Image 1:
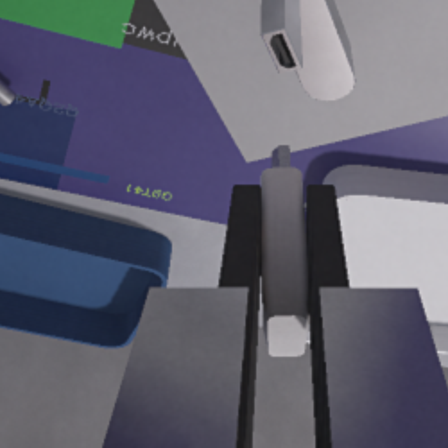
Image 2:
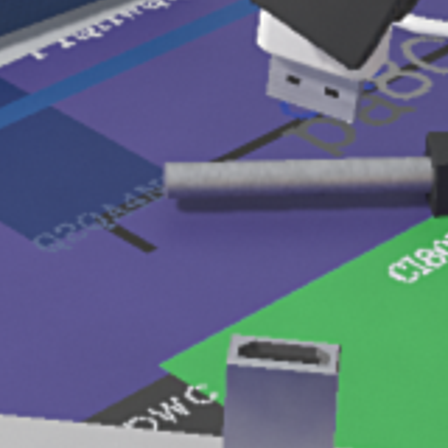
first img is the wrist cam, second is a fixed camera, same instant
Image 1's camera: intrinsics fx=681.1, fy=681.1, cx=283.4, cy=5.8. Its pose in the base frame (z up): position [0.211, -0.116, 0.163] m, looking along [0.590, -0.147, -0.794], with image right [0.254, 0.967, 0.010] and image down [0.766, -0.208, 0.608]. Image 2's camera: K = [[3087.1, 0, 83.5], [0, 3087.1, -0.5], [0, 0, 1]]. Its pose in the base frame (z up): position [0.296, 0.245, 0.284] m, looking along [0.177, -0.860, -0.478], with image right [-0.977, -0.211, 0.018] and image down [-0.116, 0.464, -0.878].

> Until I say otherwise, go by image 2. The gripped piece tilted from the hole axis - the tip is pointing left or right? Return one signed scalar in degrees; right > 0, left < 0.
-3

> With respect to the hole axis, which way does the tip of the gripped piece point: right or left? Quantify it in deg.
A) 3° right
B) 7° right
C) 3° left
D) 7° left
C

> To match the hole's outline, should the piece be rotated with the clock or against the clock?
against

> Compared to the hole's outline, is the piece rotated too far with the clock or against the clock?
with

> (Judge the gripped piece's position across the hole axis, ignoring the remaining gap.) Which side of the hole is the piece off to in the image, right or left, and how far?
Right, 2.4 mm

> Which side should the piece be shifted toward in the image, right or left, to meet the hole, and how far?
Left, 2.4 mm

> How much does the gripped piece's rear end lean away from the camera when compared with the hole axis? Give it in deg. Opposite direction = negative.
-3

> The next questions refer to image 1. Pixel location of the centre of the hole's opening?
(282, 51)

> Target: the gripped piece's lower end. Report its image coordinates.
(280, 164)

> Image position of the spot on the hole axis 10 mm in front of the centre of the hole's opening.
(282, 74)

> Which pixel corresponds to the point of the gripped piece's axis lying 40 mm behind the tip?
(285, 313)

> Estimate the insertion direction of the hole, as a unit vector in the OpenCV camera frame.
[-0.01, -0.61, 0.79]

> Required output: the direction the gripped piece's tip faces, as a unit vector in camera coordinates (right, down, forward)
[-0.03, -0.55, 0.83]

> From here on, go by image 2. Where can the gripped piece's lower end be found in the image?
(315, 103)

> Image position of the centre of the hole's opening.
(284, 352)

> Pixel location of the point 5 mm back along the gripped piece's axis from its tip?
(319, 75)

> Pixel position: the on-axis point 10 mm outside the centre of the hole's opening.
(287, 299)

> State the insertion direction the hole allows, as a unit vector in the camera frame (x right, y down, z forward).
[-0.02, 0.88, 0.48]

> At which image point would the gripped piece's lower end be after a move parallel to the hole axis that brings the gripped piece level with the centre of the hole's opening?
(299, 354)

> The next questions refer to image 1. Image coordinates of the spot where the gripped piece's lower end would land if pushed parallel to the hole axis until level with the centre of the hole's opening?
(279, 46)

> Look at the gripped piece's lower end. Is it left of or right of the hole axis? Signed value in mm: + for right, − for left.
-0.7
